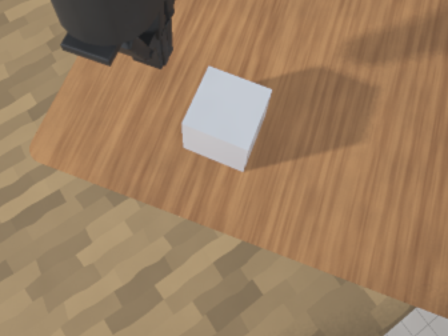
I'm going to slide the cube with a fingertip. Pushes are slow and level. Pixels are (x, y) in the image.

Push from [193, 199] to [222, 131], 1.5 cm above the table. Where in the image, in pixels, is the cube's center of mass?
[226, 119]

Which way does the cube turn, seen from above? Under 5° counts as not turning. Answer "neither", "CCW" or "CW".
neither
